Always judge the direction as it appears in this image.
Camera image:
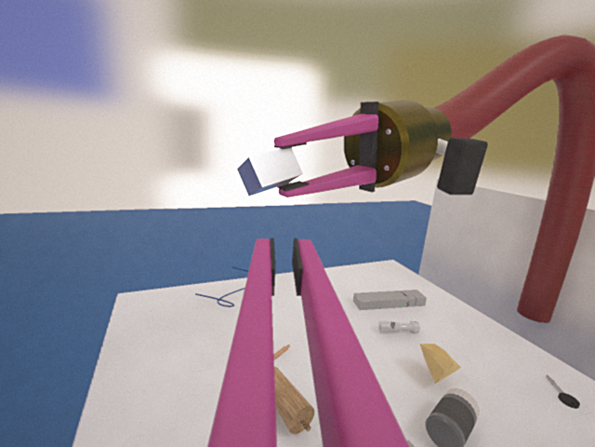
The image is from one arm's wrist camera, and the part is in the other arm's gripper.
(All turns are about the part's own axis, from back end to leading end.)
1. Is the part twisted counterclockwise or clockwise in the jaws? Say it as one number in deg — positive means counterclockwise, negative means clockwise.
+29

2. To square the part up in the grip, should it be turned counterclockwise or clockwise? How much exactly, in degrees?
Clockwise, 29°
